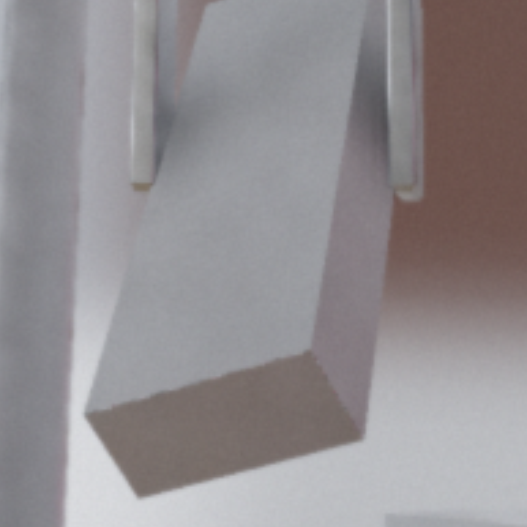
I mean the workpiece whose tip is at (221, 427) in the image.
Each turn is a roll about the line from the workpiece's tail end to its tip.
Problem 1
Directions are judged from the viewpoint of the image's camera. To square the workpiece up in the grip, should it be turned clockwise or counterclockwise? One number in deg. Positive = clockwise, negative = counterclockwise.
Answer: 20.9
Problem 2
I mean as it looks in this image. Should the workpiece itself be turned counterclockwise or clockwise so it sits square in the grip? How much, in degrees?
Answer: 20.9 deg clockwise
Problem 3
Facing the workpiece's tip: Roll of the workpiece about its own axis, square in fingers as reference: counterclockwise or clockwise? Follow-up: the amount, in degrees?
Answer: 20.9 deg counterclockwise
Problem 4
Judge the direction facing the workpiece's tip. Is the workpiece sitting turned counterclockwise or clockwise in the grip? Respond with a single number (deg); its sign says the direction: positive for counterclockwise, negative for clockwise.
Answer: 20.9
